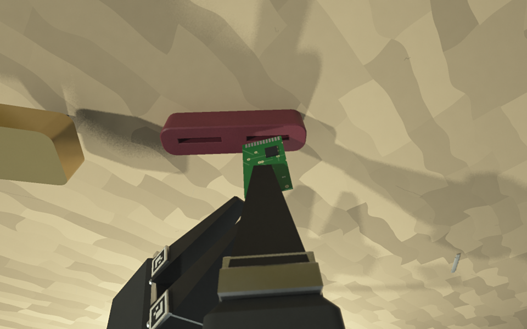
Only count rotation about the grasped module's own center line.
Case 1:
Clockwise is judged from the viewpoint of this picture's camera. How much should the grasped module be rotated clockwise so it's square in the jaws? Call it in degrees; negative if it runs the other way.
+11.0
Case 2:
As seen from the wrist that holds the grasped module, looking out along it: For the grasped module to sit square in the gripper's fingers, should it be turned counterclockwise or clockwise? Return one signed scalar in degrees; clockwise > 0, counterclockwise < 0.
+11.0
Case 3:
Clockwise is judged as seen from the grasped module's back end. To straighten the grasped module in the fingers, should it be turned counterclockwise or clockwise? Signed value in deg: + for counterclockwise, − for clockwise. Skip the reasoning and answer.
-11.0
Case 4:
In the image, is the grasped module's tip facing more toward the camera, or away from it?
away
